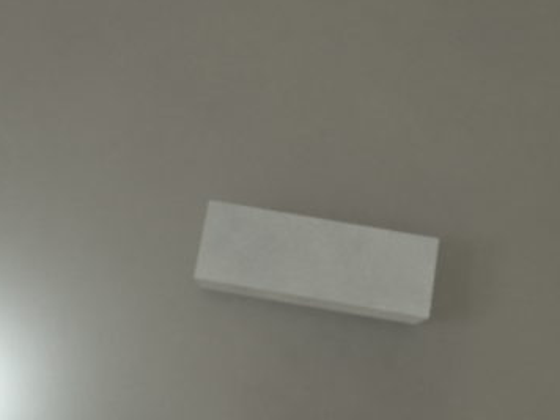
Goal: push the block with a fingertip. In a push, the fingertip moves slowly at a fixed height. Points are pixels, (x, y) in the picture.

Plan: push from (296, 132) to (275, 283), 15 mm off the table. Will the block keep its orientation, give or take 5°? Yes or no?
No
